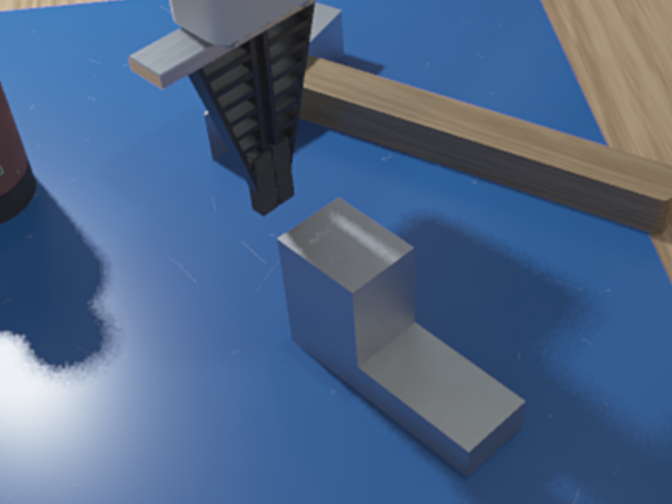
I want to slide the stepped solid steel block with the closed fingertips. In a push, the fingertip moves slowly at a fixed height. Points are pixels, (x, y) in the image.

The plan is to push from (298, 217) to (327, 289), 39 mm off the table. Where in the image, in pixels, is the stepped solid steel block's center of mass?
(375, 324)

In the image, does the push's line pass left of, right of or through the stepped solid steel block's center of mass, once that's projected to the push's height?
Left of it

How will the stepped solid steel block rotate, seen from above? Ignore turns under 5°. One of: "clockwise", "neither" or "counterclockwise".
counterclockwise
